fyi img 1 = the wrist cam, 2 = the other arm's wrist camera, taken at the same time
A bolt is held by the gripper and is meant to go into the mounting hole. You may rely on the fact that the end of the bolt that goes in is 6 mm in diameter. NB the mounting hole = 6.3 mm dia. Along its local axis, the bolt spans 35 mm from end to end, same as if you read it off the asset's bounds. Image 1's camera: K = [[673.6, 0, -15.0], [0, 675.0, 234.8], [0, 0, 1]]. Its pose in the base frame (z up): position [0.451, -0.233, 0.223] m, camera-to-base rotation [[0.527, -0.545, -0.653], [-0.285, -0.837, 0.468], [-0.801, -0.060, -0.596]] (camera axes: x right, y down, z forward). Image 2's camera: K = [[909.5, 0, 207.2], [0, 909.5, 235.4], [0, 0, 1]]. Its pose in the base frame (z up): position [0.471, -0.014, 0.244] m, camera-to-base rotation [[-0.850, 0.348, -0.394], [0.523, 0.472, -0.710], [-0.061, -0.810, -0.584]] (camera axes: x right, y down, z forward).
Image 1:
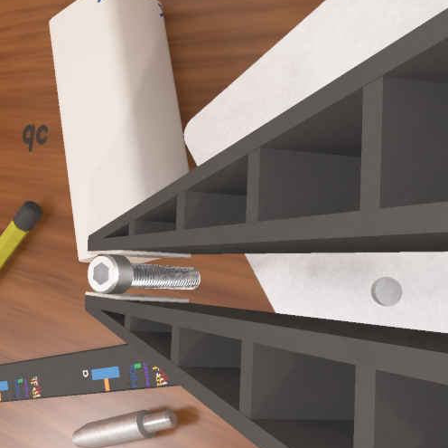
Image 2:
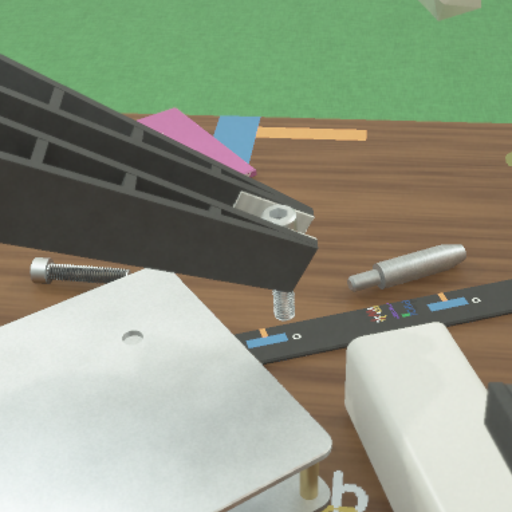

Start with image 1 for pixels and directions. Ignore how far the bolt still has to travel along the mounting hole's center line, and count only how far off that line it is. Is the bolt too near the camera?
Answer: No

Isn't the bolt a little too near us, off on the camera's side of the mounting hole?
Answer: No

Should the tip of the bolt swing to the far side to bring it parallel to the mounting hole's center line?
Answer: no

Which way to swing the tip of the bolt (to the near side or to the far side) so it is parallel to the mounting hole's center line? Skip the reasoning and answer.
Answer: near side

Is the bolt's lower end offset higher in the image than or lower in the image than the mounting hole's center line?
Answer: higher

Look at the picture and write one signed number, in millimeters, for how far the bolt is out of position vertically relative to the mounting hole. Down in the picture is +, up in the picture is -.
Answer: -1.6 mm

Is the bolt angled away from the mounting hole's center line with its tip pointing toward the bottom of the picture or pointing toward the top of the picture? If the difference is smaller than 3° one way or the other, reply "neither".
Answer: neither

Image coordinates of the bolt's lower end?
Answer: (191, 278)

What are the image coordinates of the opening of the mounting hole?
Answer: (386, 291)

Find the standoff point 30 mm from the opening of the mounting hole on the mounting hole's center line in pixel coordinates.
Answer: (315, 289)

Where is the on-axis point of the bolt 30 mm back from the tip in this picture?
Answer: (115, 274)

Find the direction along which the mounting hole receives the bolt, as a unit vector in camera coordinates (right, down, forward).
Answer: [0.80, 0.06, 0.60]

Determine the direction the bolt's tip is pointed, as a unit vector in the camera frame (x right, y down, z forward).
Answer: [0.78, 0.07, 0.62]

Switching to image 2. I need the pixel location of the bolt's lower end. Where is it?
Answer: (284, 314)

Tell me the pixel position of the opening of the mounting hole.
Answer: (132, 337)

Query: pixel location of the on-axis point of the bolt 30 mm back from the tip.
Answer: (279, 229)

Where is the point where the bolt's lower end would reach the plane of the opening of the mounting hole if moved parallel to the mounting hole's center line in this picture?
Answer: (284, 334)

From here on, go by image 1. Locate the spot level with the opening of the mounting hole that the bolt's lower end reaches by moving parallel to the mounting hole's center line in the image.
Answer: (208, 279)

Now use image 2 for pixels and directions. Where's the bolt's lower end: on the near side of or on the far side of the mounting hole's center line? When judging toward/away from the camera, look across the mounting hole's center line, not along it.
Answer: near side

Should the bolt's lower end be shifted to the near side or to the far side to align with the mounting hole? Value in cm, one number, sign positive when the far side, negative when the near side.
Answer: 0.39
